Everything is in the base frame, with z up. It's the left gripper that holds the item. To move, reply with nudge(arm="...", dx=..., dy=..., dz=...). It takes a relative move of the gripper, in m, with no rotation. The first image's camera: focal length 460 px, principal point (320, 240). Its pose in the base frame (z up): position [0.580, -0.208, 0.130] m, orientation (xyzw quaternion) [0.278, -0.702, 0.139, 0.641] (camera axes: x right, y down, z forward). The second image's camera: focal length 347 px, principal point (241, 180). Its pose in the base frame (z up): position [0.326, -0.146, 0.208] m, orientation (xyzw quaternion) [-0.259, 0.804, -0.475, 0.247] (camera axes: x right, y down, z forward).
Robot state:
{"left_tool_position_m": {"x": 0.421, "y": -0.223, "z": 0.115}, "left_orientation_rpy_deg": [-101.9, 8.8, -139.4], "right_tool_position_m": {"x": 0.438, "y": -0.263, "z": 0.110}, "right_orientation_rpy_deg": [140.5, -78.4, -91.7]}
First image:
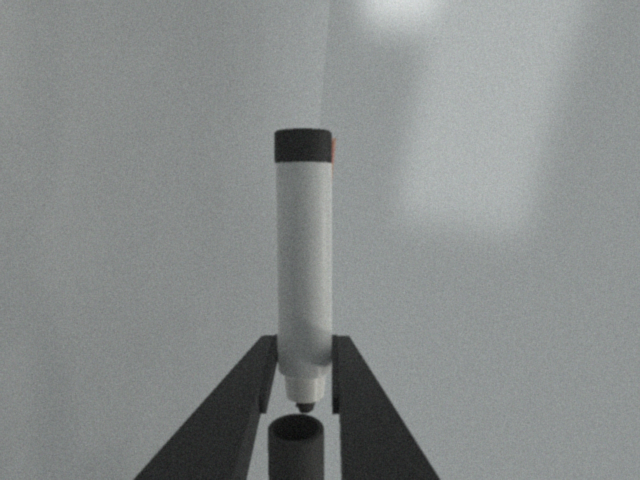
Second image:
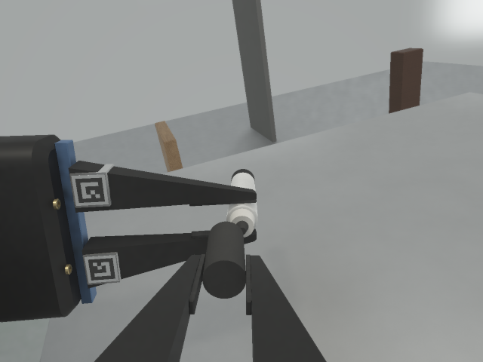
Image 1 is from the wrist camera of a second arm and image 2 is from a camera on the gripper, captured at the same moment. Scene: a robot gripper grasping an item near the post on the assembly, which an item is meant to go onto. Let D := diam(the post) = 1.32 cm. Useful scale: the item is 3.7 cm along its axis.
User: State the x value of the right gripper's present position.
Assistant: 0.438
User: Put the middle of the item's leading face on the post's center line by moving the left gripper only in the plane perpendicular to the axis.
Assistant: nudge(arm="left", dx=-0.006, dy=-0.005, dz=0.001)
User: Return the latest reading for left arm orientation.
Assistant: [-101.9, 8.8, -139.4]
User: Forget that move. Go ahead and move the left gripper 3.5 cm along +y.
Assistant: nudge(arm="left", dx=0.000, dy=0.035, dz=0.000)
